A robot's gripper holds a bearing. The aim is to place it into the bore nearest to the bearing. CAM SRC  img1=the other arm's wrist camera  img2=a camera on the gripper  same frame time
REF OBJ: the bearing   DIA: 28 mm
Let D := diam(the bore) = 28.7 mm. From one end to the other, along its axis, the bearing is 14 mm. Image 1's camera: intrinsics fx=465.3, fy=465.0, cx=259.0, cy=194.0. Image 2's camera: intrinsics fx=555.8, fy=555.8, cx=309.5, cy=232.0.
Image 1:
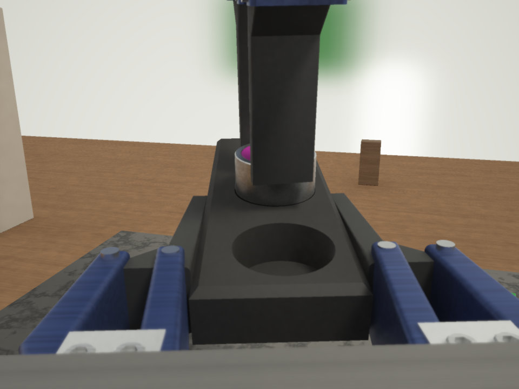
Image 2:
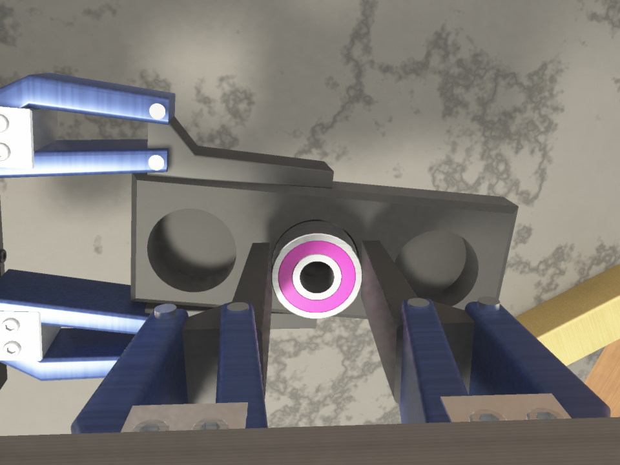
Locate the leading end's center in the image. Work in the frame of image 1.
[275, 188]
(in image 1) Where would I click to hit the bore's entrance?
[274, 189]
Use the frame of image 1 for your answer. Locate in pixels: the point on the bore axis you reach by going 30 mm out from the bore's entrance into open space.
[275, 105]
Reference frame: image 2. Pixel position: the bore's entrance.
[315, 261]
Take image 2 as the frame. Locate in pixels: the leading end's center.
[315, 262]
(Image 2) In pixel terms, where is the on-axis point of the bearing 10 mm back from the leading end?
[316, 273]
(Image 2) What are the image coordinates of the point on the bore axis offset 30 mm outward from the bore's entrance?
[320, 298]
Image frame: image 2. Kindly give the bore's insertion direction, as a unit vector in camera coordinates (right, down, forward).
[-0.04, -0.29, 0.96]
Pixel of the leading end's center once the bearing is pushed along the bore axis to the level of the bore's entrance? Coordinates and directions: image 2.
[315, 261]
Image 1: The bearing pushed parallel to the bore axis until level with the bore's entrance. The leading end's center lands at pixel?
[274, 189]
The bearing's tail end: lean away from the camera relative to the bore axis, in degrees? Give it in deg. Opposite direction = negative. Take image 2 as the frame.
0
